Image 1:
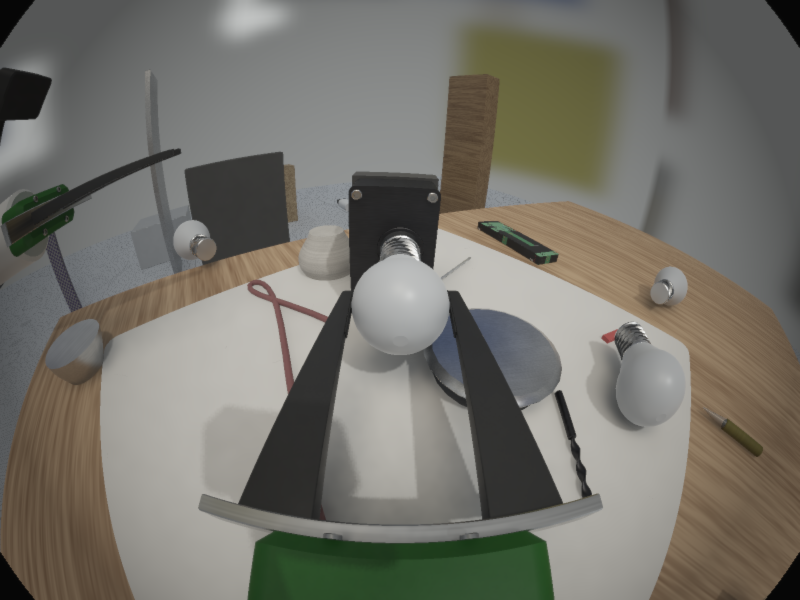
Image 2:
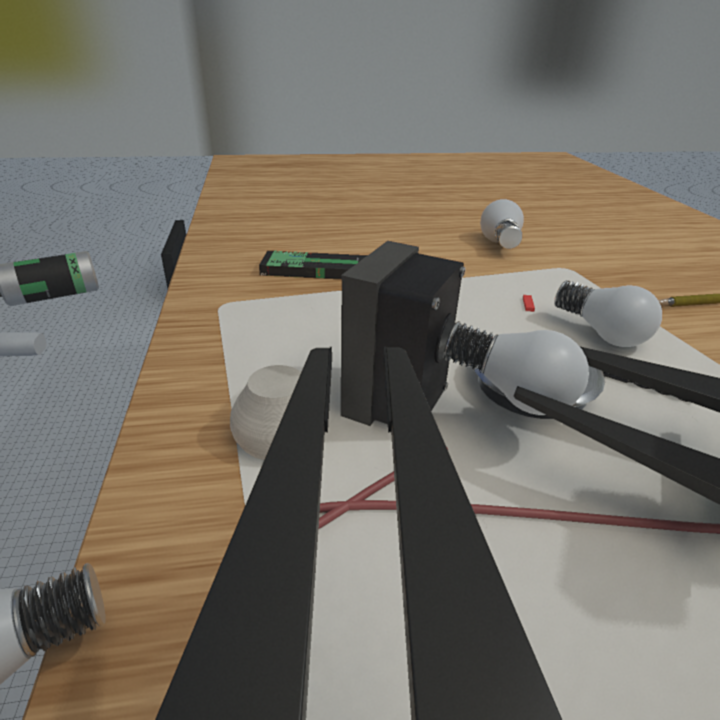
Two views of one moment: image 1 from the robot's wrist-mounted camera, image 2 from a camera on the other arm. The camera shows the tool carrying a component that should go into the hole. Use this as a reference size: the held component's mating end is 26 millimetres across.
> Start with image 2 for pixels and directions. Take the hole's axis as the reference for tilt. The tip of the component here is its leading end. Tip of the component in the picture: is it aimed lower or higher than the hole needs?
higher
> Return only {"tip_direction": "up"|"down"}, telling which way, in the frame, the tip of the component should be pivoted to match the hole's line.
{"tip_direction": "down"}
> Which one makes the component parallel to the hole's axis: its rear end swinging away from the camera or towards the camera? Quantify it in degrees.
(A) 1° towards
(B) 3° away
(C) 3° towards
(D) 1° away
C
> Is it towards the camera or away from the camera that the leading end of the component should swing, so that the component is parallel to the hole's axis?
Away
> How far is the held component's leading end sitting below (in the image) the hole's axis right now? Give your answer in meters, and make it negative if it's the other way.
0.0000
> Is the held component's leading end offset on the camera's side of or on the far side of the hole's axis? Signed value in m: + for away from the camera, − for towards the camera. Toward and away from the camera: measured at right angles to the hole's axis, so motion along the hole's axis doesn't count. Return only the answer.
0.0000
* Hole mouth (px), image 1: (400, 250)
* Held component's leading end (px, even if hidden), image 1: (400, 251)
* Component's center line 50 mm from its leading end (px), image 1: (400, 298)
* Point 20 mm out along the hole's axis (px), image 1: (400, 262)
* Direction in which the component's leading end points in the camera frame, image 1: [0.00, -0.62, 0.78]
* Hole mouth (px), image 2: (446, 338)
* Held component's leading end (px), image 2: (450, 339)
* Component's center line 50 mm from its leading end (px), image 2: (531, 368)
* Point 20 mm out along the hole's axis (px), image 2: (478, 347)
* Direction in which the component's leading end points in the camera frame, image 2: [-0.89, -0.35, 0.31]
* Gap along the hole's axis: 0.0030 m
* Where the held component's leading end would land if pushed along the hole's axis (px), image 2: (446, 338)
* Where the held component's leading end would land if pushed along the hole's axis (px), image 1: (400, 250)
